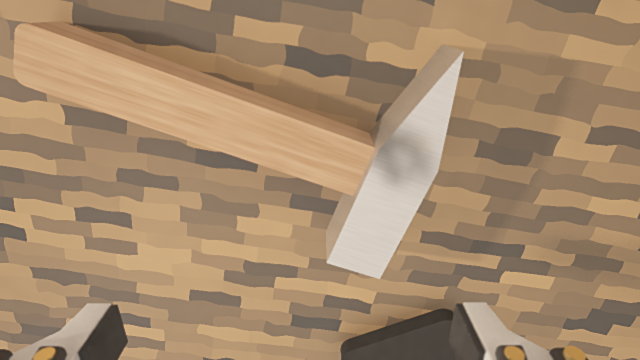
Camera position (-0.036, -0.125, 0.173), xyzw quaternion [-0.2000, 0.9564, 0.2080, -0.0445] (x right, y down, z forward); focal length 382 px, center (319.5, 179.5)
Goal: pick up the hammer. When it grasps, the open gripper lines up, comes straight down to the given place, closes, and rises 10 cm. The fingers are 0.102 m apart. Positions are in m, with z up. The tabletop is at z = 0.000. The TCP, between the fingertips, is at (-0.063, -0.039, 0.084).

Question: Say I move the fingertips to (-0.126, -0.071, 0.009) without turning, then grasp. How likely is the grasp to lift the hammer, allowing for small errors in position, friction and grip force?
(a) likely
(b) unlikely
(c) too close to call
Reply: c

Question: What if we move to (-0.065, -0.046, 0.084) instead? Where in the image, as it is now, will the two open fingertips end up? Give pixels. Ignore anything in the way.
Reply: (135, 306) and (470, 305)

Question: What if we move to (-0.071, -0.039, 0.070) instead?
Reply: (167, 300) and (460, 299)
